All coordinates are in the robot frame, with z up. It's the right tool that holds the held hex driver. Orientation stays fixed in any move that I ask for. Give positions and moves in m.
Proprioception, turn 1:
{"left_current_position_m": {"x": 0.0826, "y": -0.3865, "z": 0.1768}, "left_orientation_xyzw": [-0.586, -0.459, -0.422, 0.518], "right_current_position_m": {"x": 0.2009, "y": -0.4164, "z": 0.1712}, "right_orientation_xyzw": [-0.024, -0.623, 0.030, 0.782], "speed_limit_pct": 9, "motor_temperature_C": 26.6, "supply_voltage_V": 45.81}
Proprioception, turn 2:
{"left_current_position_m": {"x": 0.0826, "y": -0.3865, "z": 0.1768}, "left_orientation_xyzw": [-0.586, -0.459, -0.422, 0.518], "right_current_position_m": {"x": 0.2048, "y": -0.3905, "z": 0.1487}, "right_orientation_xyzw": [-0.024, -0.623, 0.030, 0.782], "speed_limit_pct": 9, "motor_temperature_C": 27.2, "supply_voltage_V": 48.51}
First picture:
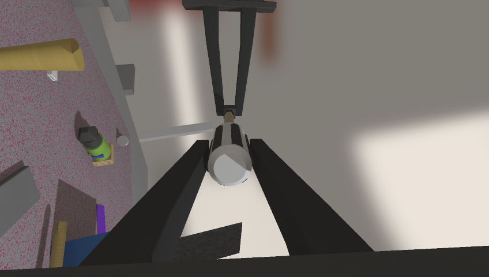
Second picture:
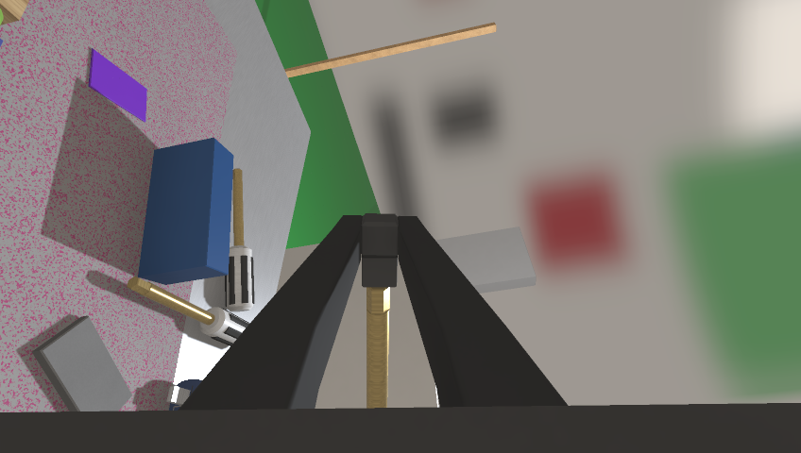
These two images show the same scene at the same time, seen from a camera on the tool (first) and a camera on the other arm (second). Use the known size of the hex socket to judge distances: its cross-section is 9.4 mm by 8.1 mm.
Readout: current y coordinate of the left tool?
-0.3865
